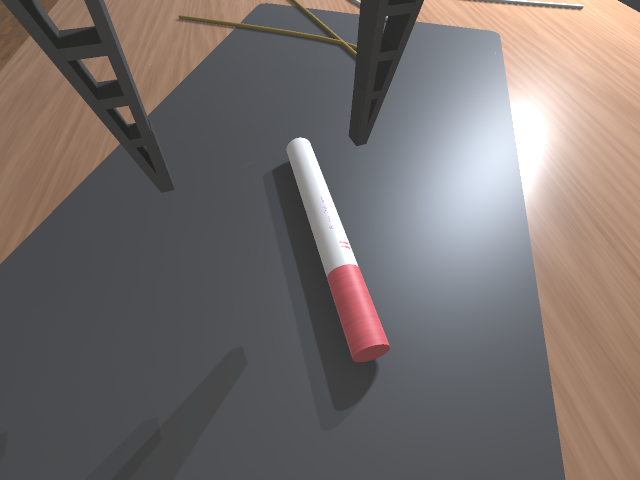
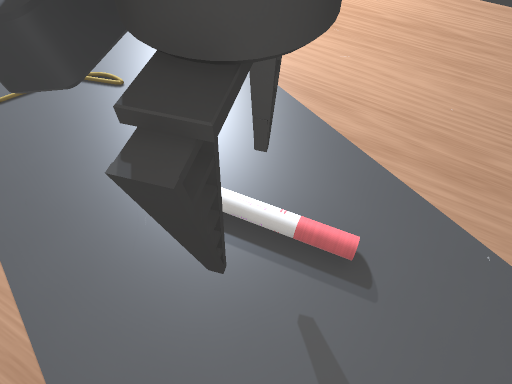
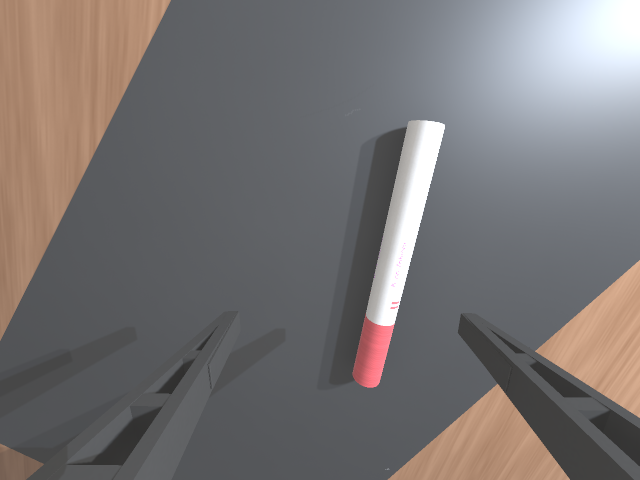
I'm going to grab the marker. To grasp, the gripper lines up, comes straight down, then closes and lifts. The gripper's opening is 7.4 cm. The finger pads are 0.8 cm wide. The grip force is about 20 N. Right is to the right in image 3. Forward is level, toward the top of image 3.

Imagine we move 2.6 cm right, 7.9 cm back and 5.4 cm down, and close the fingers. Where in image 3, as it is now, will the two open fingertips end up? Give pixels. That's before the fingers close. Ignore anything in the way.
(319, 385) and (440, 386)

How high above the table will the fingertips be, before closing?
0.5 cm

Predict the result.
The fingers miss it, and close on air.

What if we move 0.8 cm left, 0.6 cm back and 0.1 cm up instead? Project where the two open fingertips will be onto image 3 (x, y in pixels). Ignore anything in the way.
(216, 337) and (434, 339)

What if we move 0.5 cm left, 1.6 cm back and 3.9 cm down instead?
(254, 306) and (404, 307)

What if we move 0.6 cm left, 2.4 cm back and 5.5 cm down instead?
(260, 302) and (393, 303)

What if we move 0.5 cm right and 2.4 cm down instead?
(268, 289) and (443, 290)

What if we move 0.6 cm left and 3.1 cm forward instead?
(212, 232) and (453, 234)

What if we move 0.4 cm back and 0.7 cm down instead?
(246, 321) and (448, 323)

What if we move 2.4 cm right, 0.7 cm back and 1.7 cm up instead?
(309, 375) and (567, 377)
